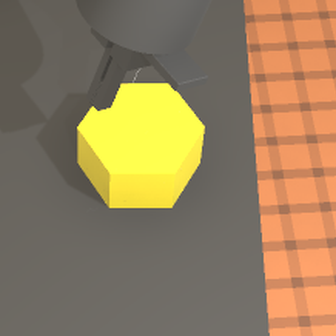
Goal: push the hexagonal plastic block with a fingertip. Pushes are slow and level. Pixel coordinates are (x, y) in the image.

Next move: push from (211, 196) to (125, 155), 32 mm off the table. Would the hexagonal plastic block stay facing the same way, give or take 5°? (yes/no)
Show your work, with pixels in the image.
In the image, it goes mostly left.
The center of mass is at (140, 145). Projected to the push's height, it's at (140, 133).
The push's line passes below the center of mass.
Pushing left, below the center of mass, turns it clockwise.
Answer: no
